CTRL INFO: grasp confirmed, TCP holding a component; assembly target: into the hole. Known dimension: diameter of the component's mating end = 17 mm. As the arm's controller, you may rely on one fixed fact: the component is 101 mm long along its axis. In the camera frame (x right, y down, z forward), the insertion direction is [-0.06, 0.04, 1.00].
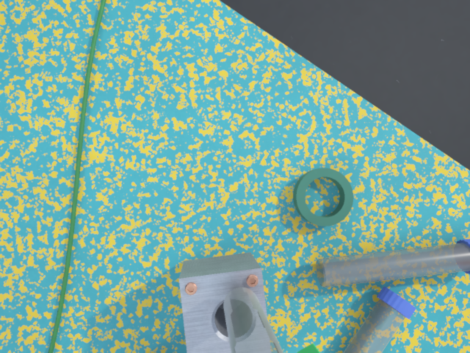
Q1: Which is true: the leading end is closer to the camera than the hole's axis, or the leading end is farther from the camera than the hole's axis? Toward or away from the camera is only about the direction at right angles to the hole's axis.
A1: Closer
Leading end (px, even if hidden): [241, 304]
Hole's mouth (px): [233, 319]
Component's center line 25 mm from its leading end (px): [246, 323]
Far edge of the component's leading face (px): [245, 319]
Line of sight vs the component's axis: 18 degrees
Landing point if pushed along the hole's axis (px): [239, 298]
